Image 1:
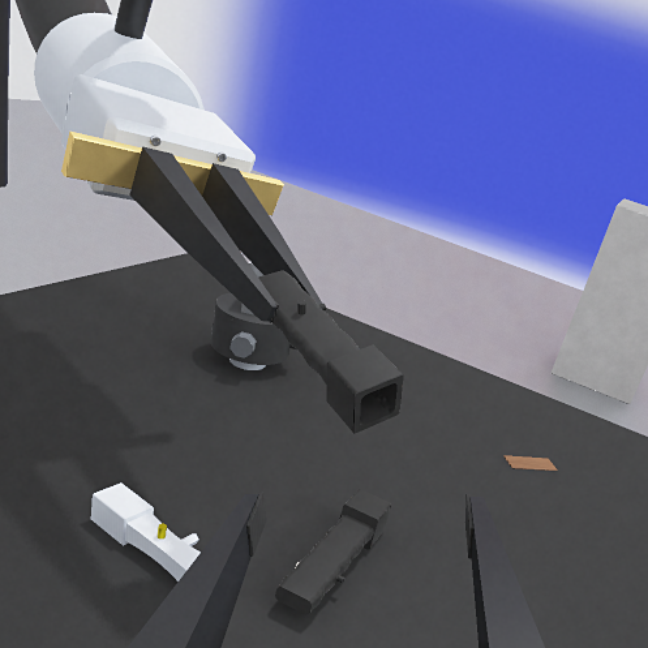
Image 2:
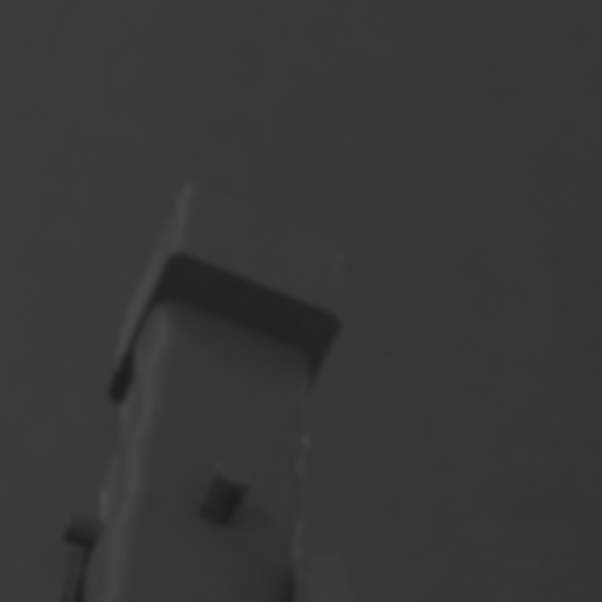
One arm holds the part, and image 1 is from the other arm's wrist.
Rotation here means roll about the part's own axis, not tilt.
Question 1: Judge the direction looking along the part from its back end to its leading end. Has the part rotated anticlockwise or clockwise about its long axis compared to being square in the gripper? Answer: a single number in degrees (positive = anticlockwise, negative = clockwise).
-24
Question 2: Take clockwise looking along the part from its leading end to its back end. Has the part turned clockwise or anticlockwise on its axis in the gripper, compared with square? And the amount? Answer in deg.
24° anticlockwise
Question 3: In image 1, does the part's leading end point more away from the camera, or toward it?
toward
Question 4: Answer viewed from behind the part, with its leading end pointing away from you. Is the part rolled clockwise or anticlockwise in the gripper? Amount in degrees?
24° clockwise
